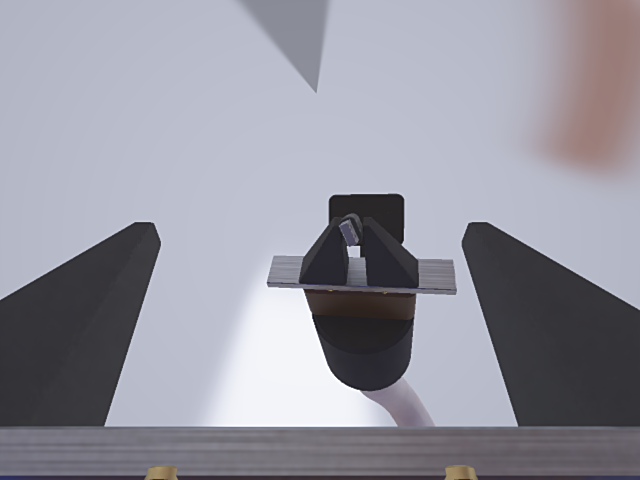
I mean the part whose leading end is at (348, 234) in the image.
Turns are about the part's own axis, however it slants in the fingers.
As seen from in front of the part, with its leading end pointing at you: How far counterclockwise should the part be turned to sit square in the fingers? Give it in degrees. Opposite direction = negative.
-24
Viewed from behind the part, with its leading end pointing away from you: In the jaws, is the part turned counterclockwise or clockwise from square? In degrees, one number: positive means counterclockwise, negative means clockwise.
-24
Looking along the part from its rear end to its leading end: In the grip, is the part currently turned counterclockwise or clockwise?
clockwise
